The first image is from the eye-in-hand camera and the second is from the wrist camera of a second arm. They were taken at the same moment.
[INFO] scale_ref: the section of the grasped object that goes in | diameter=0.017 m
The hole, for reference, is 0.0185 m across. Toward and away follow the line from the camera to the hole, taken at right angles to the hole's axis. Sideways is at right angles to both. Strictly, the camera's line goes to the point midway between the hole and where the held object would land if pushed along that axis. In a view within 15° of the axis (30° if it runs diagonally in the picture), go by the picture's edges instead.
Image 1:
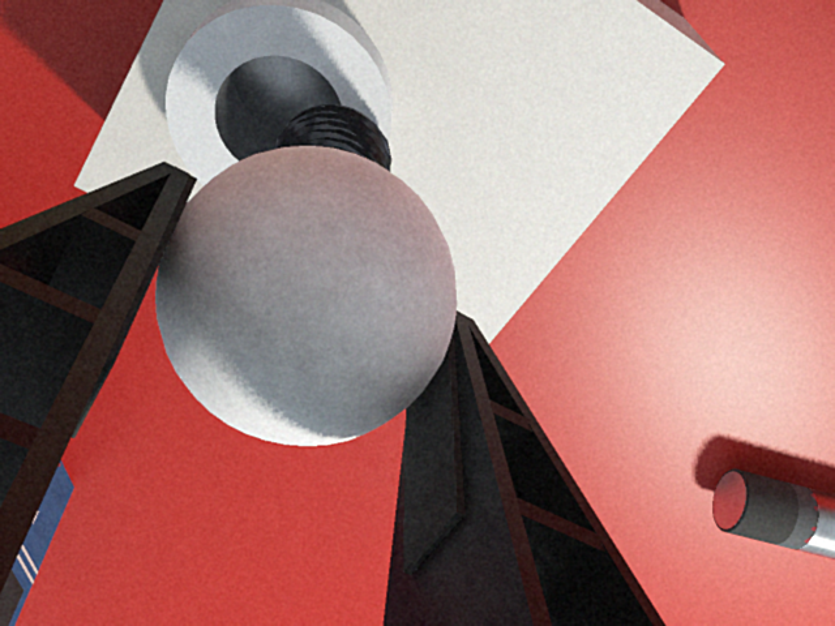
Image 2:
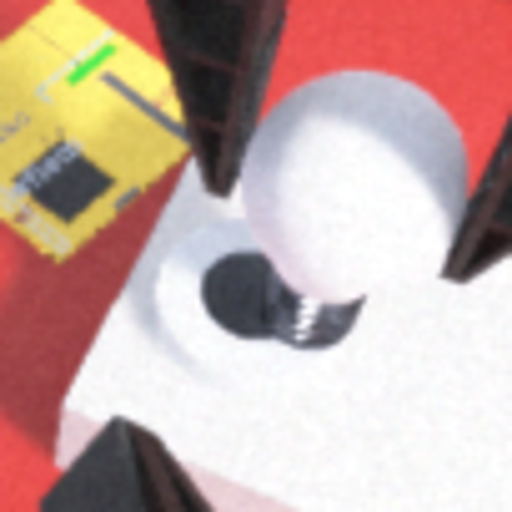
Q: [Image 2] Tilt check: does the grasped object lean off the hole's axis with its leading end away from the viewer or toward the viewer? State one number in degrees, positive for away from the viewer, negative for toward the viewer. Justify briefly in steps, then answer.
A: Leading end at x=306, y=311
50 mm back along its center line: x=372, y=129
If it were straight, that would be at x=373, y=127
The difference has a component of 2.5 px toward the viewer
At about 5.51 px/mm, that's 2.5 / 5.51 = 0.5 mm
Its tail end leans asin(0.5 / 50) = 1° that way, so its leading end points away from the viewer
So: 1
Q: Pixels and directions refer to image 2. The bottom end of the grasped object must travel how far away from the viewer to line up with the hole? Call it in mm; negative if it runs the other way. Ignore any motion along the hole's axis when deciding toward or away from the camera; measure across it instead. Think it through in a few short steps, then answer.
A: Image 2: leading end at x=306, y=311, hole at x=253, y=295
Image 1: leading end at x=333, y=156, hole at x=279, y=119
Let g be the gap along the axis, d the offset away from image 2's camera, and s the offset to the right in image 2
s ≈ 9.1 mm
In image 2 it looks -0.1 mm out along the axis: 0.55 g + 0.83 d - 0.02 s = -0.1
In image 1 it looks 2.5 mm out along the axis: 0.39 g - 0.91 d + 0.1 s = 2.5
Solving: g = 1.7 mm, d = -1.0 mm
So: 1.0
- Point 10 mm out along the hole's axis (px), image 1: x=270, y=147
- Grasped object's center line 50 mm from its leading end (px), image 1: x=296, y=367
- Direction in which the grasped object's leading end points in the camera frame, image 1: [0.00, -0.56, 0.83]
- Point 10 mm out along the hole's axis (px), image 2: x=263, y=263
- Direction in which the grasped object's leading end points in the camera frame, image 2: [0.04, 0.51, 0.86]
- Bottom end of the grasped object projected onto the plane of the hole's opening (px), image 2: x=304, y=316
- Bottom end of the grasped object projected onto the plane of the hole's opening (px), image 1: x=334, y=151
